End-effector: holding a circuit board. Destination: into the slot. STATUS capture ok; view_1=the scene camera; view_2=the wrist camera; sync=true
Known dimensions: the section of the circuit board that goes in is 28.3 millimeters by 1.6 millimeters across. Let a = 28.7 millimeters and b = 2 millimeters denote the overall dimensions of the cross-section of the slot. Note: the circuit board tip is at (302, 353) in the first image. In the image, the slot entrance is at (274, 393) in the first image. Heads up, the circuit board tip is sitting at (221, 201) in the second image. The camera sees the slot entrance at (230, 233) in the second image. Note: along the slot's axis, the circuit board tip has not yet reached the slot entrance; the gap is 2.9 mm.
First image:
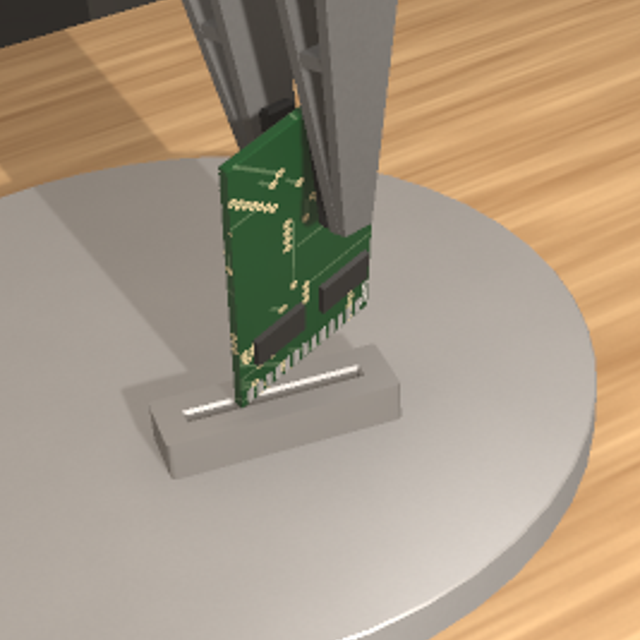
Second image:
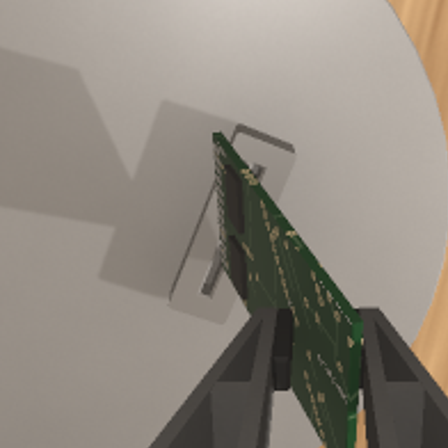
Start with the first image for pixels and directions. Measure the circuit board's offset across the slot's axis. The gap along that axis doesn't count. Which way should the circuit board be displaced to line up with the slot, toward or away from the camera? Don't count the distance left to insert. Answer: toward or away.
toward

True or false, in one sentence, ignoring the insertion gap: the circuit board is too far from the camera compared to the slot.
True, it is too far from the camera.

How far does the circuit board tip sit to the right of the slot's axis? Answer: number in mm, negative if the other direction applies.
5.1

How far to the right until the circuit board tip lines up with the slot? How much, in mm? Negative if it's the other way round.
-5.1

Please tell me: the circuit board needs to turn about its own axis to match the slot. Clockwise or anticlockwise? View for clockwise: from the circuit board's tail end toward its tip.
clockwise

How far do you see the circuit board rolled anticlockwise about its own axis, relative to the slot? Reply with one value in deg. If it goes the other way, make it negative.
25

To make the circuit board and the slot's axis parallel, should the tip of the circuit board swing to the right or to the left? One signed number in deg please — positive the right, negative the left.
3

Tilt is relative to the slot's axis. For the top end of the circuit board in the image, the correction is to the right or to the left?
left

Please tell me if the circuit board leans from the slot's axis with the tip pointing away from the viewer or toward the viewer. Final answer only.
away

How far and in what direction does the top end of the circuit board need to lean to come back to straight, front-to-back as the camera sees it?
20° away from the camera
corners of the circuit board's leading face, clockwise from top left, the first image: (235, 403), (359, 299), (366, 305), (242, 409)
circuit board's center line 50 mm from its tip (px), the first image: (301, 146)
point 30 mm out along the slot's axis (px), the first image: (257, 232)
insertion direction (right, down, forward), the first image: [0.06, 0.76, 0.64]
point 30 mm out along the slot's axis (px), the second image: (230, 303)
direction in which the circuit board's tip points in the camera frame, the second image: [-0.43, -0.52, 0.74]
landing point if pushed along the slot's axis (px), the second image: (221, 196)
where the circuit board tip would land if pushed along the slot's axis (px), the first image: (303, 368)
